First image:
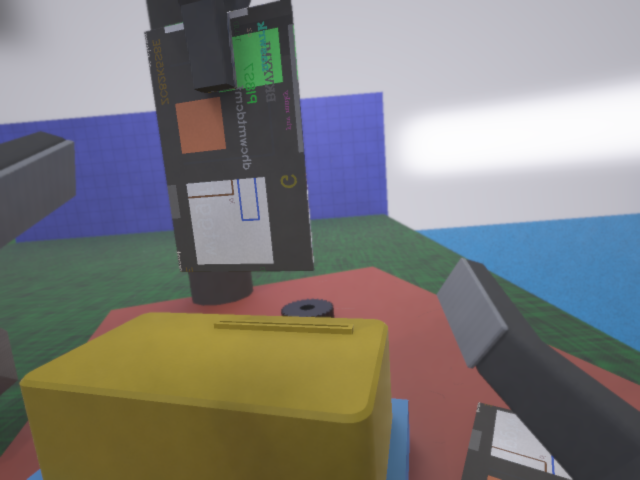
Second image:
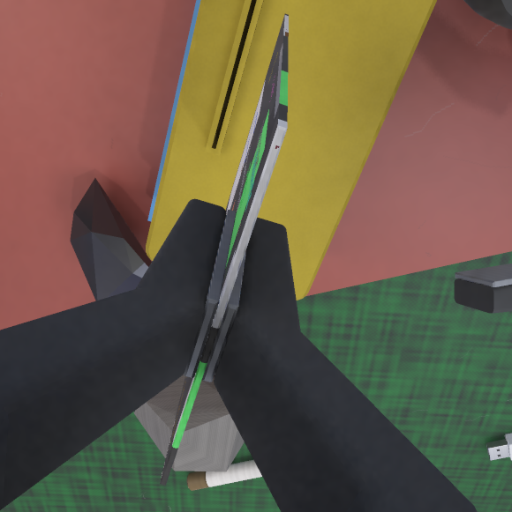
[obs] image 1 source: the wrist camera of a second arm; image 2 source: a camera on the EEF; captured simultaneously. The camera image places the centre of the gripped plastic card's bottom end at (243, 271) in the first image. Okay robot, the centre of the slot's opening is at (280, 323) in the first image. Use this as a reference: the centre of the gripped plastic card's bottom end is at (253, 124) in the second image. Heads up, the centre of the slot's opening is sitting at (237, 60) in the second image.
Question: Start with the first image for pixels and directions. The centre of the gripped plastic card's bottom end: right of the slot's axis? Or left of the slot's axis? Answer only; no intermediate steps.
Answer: Left
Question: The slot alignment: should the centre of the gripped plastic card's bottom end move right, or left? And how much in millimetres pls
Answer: Right, 11.6 mm
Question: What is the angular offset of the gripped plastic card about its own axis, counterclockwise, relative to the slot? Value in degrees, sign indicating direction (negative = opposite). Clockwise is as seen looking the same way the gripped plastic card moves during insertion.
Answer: 0
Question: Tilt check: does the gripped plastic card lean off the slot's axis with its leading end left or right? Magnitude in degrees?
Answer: 0°
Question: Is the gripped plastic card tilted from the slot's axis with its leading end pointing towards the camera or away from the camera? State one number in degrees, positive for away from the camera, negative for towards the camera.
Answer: 0
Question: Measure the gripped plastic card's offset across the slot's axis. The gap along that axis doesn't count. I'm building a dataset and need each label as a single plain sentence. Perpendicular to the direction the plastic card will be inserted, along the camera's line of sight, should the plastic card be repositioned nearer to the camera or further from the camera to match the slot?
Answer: It should be repositioned further from the camera.
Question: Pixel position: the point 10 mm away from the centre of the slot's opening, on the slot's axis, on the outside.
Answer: (278, 299)
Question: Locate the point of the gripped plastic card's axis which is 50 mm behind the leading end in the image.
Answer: (226, 130)
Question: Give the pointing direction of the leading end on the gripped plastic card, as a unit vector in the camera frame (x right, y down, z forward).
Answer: [0.08, 0.98, 0.17]
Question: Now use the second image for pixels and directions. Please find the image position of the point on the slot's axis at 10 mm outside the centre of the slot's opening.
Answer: (234, 68)
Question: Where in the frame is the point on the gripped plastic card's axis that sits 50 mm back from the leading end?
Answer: (236, 209)
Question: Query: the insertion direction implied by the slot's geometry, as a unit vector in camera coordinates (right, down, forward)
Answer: [0.00, -0.53, 0.85]
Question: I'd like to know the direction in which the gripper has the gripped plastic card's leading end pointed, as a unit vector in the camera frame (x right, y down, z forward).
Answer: [0.00, -0.53, 0.85]
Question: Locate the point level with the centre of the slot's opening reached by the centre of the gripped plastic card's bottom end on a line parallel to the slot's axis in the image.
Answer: (258, 100)
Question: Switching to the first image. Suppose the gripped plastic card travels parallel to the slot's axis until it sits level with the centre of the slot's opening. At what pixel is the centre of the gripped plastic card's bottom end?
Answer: (250, 332)
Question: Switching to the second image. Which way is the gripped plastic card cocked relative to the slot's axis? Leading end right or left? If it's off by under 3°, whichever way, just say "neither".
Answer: neither
